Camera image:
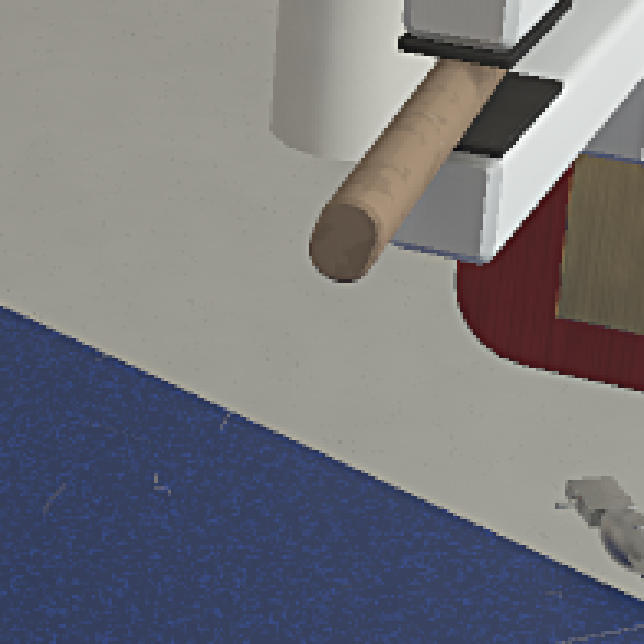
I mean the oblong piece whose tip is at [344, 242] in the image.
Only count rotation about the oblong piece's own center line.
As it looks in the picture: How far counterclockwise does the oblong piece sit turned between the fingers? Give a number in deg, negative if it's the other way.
-16

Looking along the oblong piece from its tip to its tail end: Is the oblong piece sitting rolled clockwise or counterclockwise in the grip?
Clockwise

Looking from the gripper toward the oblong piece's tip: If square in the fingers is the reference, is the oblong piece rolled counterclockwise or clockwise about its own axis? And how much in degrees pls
16° counterclockwise

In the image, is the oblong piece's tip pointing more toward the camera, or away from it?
Toward

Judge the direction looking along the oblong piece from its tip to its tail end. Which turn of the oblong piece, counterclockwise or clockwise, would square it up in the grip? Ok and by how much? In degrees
16° counterclockwise
